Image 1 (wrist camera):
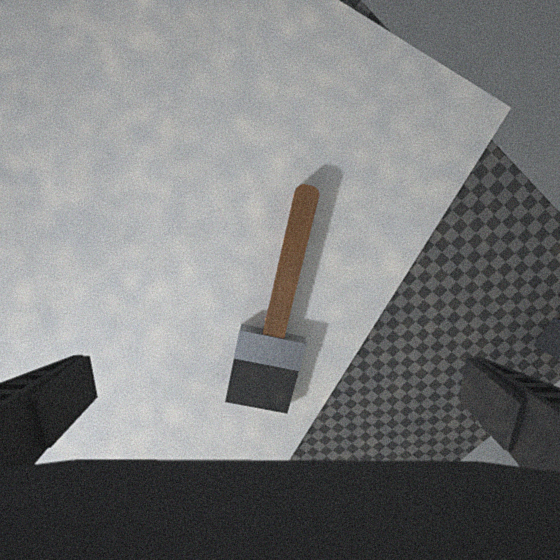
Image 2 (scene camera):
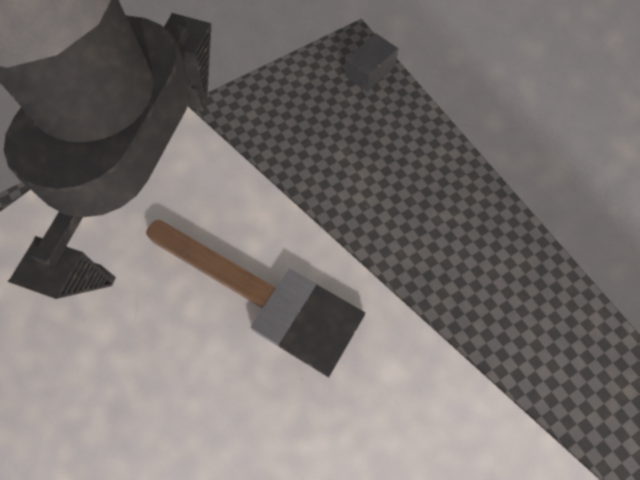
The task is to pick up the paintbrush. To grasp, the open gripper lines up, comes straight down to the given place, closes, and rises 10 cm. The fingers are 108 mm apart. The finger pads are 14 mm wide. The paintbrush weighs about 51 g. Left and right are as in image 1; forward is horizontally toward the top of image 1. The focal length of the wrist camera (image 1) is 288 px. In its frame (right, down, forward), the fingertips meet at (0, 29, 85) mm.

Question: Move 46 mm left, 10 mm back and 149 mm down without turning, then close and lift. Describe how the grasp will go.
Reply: A finger hits the paintbrush on the way in.
